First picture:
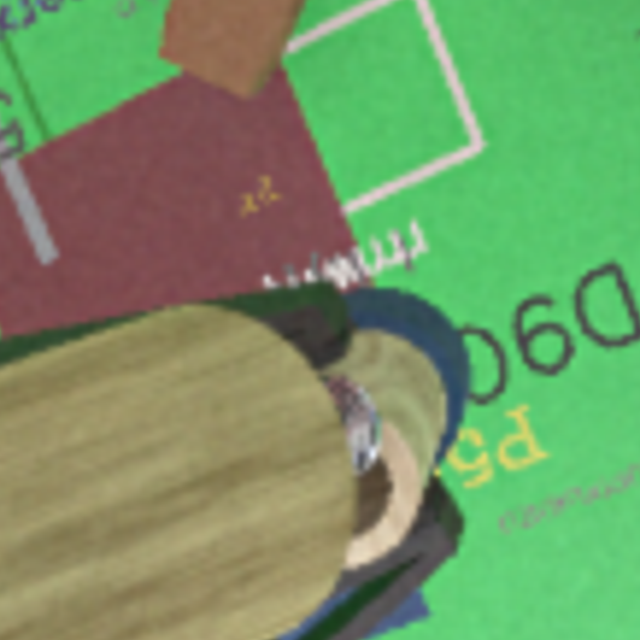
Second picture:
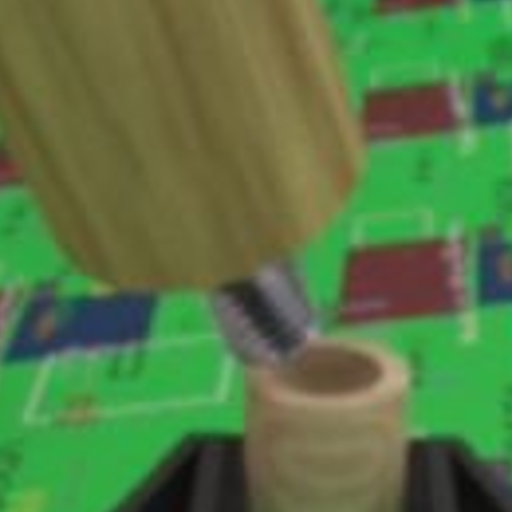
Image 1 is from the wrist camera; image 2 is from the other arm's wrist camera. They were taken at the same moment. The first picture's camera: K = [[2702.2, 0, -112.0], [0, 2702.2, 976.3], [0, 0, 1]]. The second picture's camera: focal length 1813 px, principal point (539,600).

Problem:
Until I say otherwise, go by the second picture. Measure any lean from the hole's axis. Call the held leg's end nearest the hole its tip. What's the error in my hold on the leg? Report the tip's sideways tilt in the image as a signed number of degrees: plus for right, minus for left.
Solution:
16°
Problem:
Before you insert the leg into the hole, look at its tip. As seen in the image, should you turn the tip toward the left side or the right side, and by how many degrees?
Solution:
The left side, 16 degrees
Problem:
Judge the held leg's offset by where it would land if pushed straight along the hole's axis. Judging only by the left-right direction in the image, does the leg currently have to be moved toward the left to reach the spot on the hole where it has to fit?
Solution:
No
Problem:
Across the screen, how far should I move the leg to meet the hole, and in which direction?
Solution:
5 mm to the right
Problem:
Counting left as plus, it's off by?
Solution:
5 mm
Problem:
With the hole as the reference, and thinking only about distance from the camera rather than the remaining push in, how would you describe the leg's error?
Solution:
Further from the camera than the target
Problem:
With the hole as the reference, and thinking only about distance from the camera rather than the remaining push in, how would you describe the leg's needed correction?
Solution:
Closer to the camera
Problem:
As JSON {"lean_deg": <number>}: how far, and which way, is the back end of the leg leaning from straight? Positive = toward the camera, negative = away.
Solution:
{"lean_deg": 19}
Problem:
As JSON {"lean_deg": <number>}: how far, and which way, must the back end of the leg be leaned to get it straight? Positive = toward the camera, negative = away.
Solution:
{"lean_deg": -19}
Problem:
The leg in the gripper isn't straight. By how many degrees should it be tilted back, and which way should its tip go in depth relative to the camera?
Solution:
19°, tip toward the camera
